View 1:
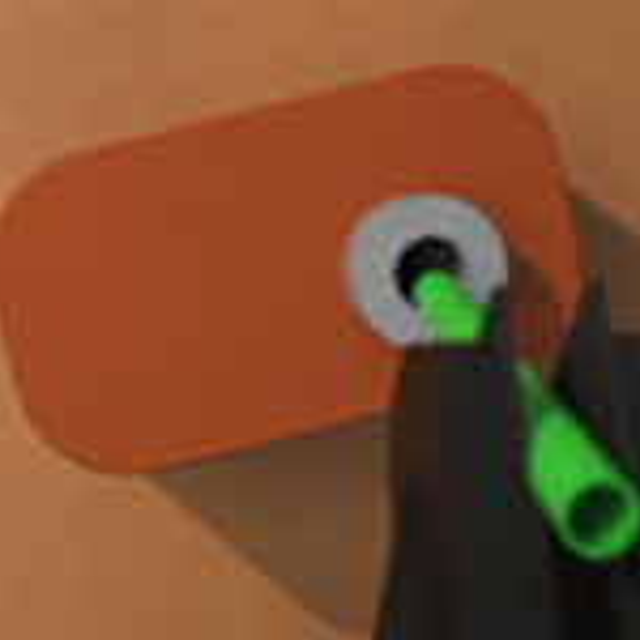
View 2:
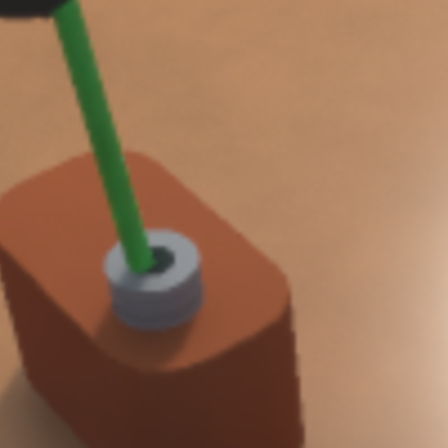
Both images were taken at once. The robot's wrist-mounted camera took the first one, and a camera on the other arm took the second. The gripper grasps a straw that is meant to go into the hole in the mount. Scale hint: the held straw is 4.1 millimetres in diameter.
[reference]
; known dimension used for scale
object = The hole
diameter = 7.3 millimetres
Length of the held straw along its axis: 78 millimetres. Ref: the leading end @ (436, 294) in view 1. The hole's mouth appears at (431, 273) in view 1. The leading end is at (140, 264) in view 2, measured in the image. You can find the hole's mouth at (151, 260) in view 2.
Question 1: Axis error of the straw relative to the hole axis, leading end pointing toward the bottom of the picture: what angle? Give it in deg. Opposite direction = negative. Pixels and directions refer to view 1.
-4
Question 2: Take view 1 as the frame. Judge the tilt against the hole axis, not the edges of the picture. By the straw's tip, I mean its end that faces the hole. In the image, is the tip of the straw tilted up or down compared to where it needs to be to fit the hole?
up
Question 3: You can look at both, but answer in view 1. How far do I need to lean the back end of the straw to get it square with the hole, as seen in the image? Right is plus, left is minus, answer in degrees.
5°
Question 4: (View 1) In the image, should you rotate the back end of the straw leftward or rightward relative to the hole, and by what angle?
Rightward, 5°
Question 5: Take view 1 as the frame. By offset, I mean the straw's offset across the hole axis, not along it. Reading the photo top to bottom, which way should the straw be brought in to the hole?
Toward the top
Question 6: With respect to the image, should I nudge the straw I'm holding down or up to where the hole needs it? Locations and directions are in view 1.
up
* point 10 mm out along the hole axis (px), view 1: (453, 281)
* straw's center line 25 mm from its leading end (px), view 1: (470, 340)
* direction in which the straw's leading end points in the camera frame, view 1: [0.06, -0.09, 0.99]
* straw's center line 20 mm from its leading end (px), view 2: (108, 154)
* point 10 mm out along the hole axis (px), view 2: (143, 209)
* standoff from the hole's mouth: 0 mm
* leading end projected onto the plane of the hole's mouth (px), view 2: (141, 266)
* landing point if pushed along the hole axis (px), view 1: (436, 294)
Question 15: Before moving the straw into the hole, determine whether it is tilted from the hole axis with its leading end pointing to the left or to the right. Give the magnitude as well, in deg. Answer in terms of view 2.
5 degrees right
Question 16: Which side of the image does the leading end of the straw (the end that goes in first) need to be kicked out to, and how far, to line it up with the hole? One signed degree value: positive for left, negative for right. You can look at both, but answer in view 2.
5°
